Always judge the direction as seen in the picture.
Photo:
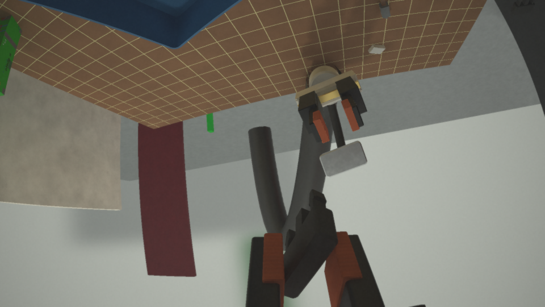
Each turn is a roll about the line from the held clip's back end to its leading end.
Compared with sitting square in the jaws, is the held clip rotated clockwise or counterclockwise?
clockwise

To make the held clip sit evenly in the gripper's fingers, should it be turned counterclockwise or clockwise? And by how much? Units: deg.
24 degrees counterclockwise
